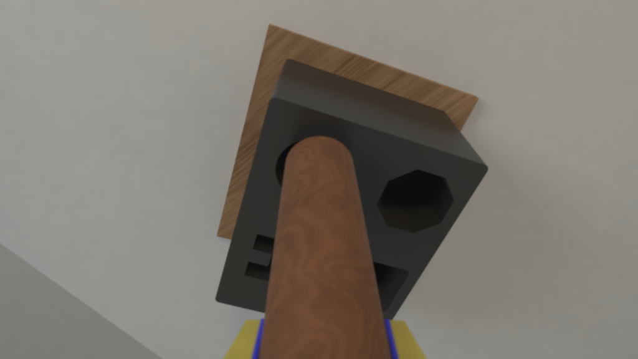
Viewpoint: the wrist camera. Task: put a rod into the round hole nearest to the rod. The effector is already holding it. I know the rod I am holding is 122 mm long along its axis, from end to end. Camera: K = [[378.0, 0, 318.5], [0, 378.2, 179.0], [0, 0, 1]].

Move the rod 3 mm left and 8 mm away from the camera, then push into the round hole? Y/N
Yes. It's already straight, so go ahead.

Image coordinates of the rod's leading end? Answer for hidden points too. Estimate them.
(319, 165)

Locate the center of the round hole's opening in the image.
(311, 172)

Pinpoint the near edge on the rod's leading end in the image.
(320, 138)

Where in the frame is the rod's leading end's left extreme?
(290, 164)

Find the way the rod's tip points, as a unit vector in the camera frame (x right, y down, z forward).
[-0.01, -0.51, 0.86]

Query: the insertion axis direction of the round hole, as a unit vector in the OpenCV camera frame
[0.01, -0.50, 0.86]

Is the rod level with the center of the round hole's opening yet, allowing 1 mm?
no

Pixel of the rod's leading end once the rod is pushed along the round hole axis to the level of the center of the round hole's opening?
(319, 157)

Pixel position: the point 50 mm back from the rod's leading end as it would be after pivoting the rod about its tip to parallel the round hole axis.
(317, 241)
